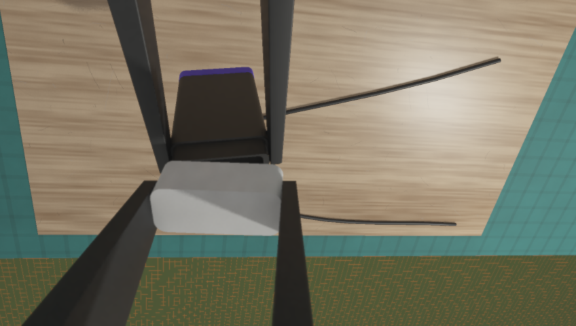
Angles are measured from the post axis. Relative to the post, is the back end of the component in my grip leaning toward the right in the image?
No
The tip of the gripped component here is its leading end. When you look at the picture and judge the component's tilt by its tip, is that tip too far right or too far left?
The tip is too far right.
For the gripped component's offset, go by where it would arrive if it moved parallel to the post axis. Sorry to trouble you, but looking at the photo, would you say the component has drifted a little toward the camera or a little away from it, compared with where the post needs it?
toward
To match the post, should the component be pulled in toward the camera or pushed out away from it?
Pushed out
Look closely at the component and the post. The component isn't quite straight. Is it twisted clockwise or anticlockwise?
clockwise
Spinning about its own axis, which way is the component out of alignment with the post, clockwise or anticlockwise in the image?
It's out clockwise.
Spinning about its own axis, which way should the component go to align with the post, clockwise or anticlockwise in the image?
It should go anticlockwise.
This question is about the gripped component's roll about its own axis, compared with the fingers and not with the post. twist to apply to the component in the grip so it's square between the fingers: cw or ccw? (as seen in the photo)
ccw
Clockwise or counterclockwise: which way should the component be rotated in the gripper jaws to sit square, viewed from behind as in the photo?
Counterclockwise
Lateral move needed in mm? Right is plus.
-0.8 mm
